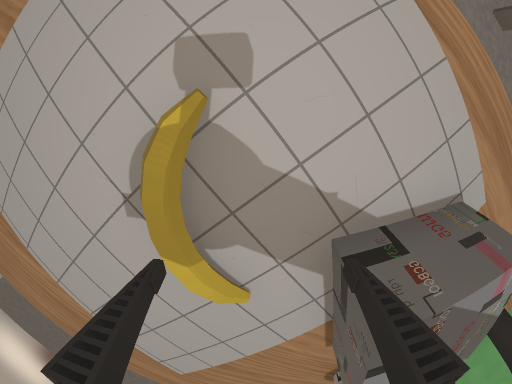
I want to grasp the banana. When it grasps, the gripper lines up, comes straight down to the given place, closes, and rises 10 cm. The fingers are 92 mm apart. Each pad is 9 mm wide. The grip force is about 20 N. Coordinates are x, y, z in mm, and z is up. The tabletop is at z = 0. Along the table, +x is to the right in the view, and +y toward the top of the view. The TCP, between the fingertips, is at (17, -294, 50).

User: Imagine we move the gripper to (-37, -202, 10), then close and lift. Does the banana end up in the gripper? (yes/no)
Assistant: no

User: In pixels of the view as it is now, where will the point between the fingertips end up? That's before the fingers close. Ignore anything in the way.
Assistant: (157, 82)

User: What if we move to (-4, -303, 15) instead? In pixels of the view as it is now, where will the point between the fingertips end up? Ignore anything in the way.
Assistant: (221, 245)

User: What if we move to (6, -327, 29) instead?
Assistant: (237, 287)

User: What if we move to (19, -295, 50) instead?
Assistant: (257, 271)

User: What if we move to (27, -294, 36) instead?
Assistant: (273, 253)

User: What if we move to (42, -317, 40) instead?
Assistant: (296, 288)

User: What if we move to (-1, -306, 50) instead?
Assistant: (219, 286)

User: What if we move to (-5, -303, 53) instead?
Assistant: (211, 286)
